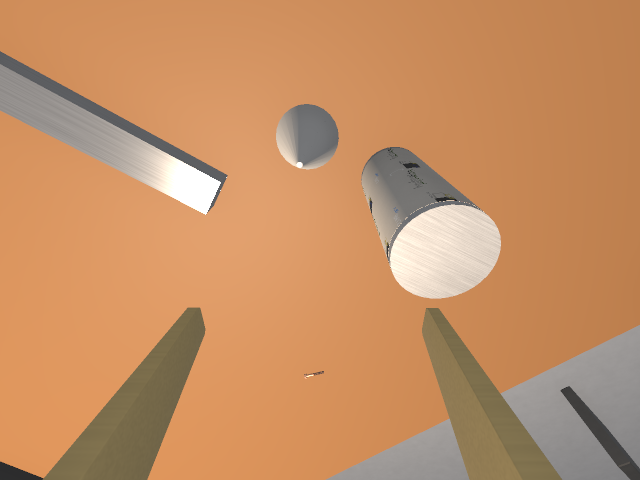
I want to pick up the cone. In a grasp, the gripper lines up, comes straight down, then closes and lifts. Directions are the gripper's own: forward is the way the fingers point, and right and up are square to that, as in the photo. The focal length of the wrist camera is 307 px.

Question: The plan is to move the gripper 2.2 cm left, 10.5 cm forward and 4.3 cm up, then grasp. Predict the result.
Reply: It's held firmly, and lifts cleanly.
